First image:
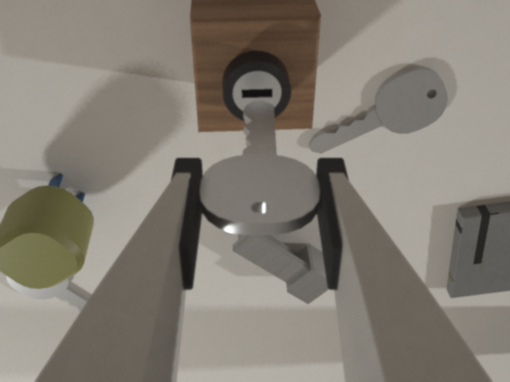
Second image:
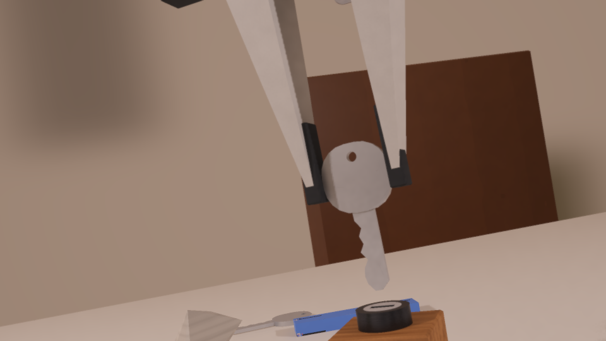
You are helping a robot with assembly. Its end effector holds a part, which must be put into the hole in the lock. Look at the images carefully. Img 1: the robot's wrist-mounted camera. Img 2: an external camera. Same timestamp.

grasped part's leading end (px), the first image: (258, 104)
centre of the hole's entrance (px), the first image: (257, 93)
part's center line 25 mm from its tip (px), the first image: (259, 148)
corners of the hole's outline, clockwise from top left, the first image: (241, 89), (272, 88), (272, 97), (241, 98)
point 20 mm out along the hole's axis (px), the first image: (261, 128)
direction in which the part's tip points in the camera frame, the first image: [0.00, -0.59, 0.80]
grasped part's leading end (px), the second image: (379, 289)
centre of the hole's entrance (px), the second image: (382, 306)
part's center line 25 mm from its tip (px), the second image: (366, 225)
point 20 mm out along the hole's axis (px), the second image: (374, 254)
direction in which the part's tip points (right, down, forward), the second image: [0.19, 0.98, -0.09]
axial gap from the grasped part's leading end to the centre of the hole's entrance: 6 mm
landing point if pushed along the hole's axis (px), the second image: (382, 306)
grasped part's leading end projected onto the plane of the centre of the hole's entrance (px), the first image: (257, 93)
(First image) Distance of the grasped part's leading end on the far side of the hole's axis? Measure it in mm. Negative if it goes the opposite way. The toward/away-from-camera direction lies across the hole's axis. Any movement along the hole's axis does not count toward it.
0
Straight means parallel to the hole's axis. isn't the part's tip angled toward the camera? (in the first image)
no
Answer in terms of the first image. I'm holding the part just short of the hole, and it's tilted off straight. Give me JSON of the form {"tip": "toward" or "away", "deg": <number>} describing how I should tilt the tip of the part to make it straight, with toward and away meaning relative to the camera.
{"tip": "toward", "deg": 3}
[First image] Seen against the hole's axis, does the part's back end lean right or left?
left
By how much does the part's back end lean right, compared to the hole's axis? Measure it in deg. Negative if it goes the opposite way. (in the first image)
-3
